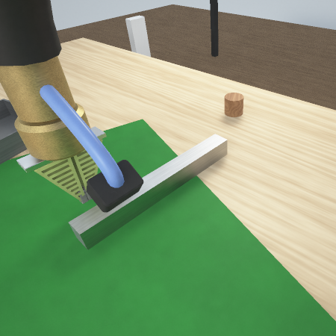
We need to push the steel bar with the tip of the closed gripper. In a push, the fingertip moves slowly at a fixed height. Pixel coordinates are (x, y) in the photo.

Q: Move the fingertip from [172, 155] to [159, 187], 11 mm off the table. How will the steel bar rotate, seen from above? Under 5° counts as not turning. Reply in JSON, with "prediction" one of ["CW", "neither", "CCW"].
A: {"prediction": "neither"}
